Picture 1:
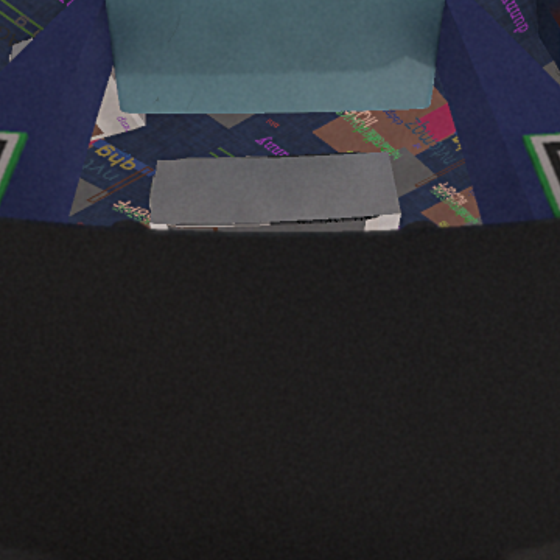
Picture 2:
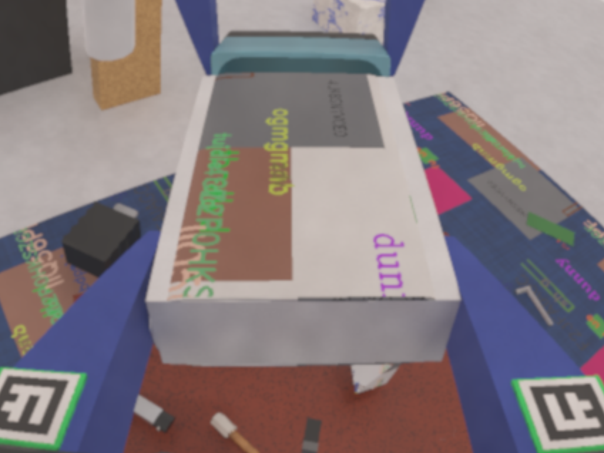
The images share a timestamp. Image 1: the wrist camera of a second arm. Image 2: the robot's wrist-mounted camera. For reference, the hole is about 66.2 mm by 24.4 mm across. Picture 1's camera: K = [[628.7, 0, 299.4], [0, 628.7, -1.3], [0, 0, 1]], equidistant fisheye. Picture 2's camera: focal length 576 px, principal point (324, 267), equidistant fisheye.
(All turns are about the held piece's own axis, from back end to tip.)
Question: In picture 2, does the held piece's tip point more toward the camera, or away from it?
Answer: away
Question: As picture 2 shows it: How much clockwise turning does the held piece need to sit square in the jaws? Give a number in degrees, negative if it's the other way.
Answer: -0.2
